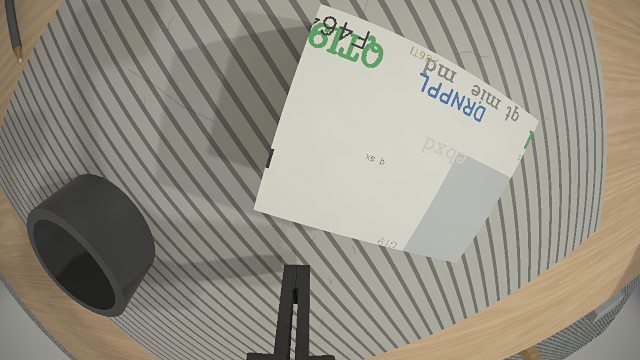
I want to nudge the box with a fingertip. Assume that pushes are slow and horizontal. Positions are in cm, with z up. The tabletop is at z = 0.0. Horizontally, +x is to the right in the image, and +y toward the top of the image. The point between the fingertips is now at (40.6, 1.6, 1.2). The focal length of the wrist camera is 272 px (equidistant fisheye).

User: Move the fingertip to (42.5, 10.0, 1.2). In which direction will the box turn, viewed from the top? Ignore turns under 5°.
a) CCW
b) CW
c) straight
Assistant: b

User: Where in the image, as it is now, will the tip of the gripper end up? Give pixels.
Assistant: (332, 134)

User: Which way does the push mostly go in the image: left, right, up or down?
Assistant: up

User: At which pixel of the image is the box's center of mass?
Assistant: (393, 140)

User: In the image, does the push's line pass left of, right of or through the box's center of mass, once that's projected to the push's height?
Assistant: Left of it
